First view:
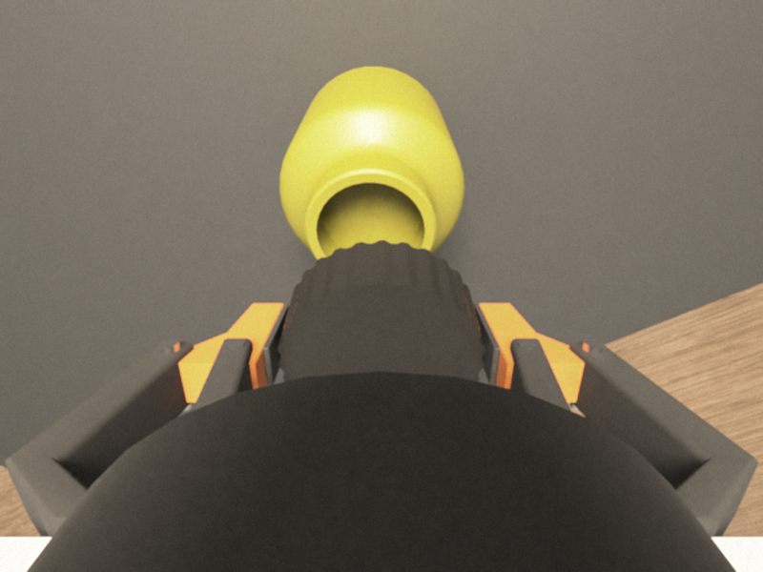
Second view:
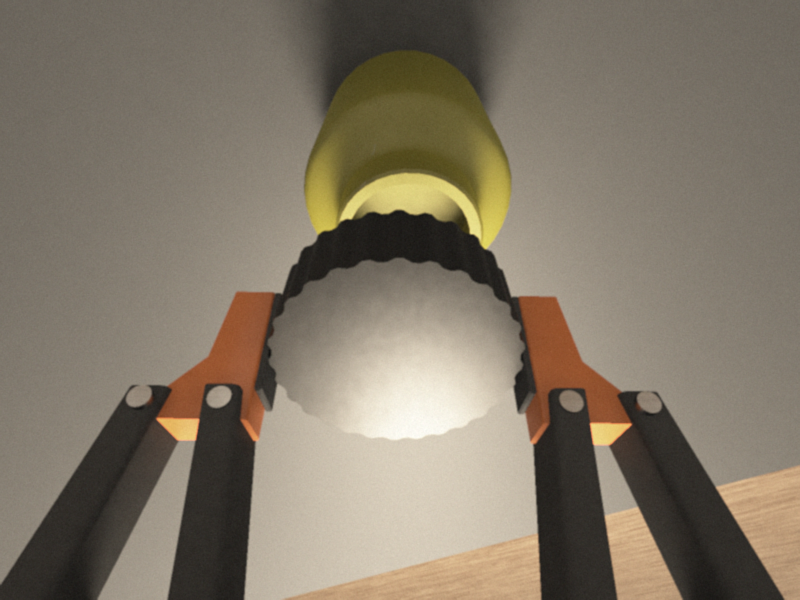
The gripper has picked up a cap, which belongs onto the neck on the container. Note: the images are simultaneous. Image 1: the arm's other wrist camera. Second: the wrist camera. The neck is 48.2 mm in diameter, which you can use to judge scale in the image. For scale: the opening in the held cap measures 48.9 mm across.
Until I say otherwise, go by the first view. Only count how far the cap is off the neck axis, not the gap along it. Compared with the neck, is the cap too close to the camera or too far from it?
Too far

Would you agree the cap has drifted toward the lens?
No

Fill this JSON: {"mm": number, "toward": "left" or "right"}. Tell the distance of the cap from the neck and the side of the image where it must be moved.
{"mm": 4, "toward": "left"}

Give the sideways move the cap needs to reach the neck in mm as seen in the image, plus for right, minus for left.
-4 mm
